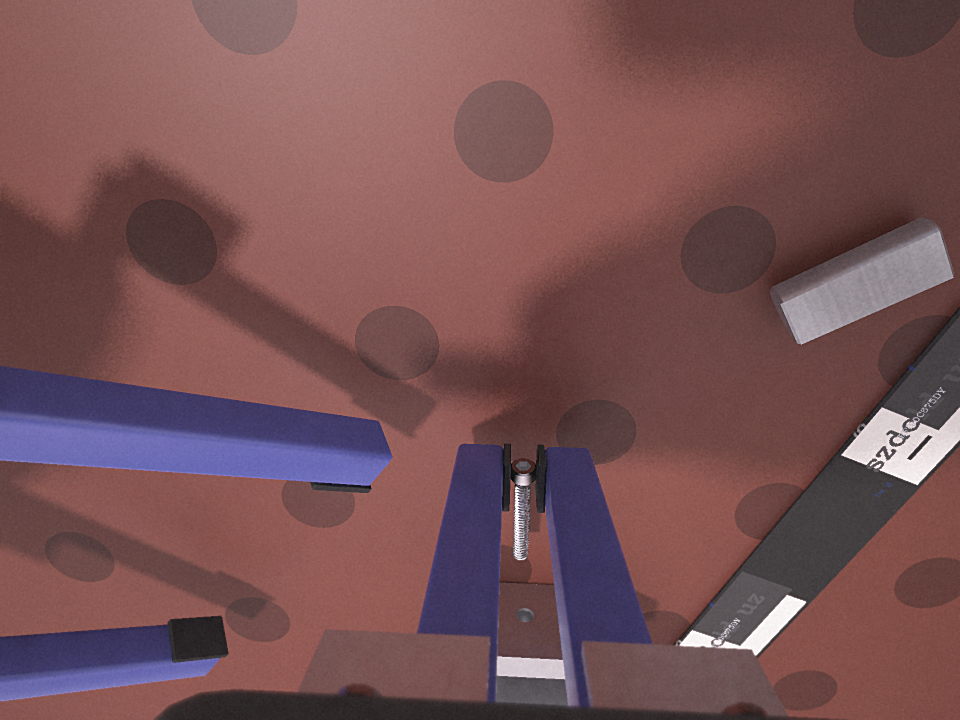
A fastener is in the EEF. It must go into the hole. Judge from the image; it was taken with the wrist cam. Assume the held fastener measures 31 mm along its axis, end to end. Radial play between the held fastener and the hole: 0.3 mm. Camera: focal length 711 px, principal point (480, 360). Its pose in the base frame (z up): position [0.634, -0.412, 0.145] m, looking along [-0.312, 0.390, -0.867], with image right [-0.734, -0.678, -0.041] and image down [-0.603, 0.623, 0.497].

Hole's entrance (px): (525, 615)
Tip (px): (520, 554)
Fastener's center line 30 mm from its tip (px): (523, 468)
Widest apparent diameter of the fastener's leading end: 15 px
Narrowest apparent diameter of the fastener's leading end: 12 px
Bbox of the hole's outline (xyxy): [516, 608, 533, 622]
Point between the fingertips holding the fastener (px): (523, 465)
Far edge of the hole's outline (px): (525, 608)
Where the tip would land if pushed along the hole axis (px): (516, 611)
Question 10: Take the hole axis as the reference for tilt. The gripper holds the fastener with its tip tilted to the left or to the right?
The tip is tilted to the right.
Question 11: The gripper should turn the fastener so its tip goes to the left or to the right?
So the tip goes to the left.
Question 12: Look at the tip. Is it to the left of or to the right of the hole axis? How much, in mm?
Left, 2.4 mm
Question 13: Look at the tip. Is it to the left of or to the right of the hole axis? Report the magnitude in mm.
Left, 2.4 mm
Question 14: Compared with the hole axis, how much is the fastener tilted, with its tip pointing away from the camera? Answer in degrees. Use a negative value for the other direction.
4
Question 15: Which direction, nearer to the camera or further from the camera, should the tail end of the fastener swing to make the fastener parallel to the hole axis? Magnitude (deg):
Further, 4°
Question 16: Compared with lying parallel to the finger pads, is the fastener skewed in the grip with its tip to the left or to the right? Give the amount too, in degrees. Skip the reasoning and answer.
Right, 1°
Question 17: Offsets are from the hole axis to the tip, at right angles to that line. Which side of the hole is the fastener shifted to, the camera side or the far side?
The far side, 0.8 mm.
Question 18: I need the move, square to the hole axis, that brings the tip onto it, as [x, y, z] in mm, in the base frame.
[-1.8, -1.6, 0.9]
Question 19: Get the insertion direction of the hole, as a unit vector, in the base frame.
[-0.66, 0.75, 0.00]
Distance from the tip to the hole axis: 2.5 mm
